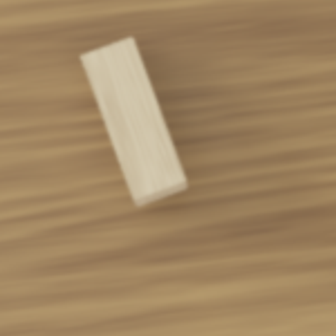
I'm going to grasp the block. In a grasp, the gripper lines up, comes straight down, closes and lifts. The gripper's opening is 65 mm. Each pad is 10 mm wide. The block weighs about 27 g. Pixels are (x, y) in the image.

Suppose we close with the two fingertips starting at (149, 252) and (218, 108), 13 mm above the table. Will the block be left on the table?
Yes.
